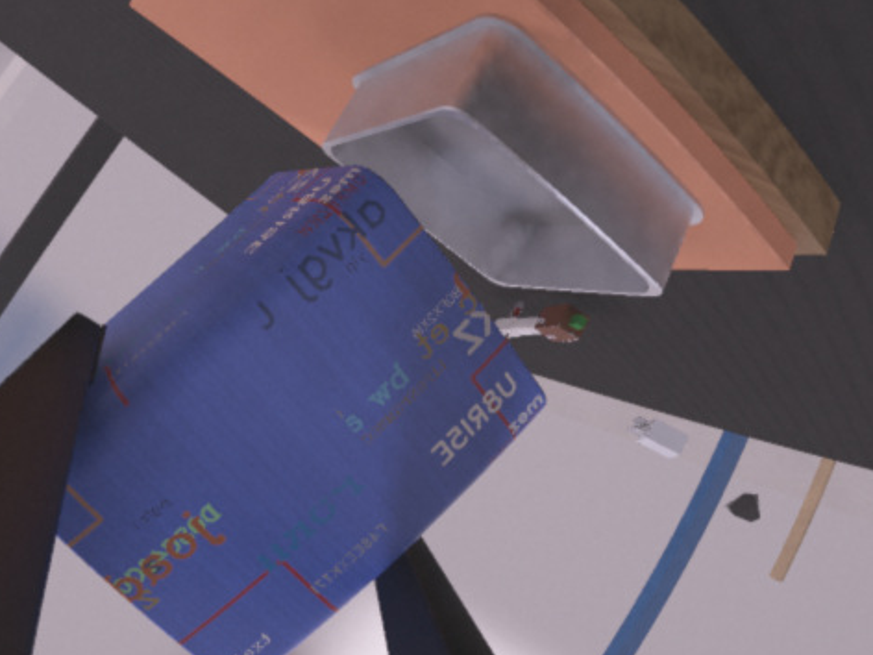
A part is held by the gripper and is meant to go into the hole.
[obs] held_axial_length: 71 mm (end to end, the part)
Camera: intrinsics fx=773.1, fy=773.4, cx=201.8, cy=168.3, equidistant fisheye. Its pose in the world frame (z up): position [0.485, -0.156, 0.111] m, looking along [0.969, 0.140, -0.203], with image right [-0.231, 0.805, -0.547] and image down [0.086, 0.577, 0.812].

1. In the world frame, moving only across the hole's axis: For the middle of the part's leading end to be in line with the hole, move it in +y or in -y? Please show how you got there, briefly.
Move right ≈ 7.7 mm, along [-0.45, 0.89, 0.00]
Move away from the camera ≈ 4.0 mm, along [0.89, 0.45, 0.00]
y: 7.7 × 0.89 + 4.0 × 0.45 = 8.7 mm
Answer: +y
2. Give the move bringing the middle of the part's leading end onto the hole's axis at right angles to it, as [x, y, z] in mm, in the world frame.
[0.1, 8.6, 0.0]
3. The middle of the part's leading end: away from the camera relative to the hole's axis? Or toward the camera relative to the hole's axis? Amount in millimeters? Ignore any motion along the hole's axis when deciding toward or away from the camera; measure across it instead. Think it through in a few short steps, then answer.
Leading end at (400, 280), hole at (481, 216)
Gap along the axis ≈ 20.4 mm
Pushed straight in, it lands at (450, 191)
Its miss has a component of 6.8 px toward the camera
Scale that way ≈ 1.71 px/mm
Offset = 6.8 / 1.71 = 4.0 mm
Answer: 4.0 mm toward
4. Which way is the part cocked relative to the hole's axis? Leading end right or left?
right
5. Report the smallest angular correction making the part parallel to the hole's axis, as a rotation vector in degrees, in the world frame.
[-14, -4, 0]
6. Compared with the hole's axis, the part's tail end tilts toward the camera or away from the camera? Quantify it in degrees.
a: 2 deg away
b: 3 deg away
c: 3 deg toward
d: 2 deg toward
c
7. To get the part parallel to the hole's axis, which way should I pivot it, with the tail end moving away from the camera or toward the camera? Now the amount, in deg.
3 deg away
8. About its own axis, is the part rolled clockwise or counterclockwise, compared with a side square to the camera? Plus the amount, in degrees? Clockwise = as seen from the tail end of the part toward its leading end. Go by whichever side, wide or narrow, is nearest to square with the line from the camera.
22 deg clockwise
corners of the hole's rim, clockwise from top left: (321, 149), (455, 109), (661, 294), (495, 283)
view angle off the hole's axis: 71 deg
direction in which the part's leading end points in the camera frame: [0.74, -0.65, 0.17]
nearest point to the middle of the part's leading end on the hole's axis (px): (432, 303)
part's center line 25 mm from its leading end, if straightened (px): (331, 393)
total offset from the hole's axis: 8.6 mm
